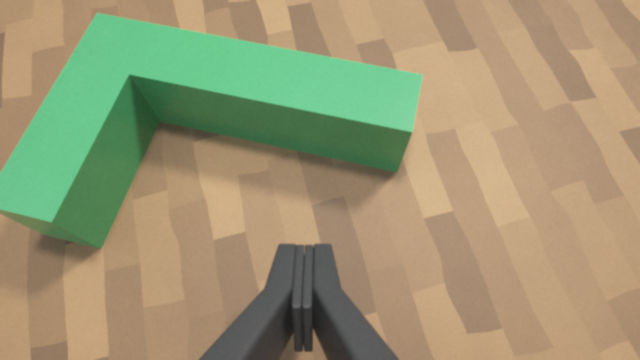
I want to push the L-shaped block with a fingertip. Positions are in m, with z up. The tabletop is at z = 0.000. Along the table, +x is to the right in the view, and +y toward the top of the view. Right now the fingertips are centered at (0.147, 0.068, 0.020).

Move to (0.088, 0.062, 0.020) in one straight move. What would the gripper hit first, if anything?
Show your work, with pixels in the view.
Path of the gripper's tip: (305, 266) to (87, 289)
Height above the table: 0.020 m to 0.020 m
Nothing is in the way.
Answer: Nothing
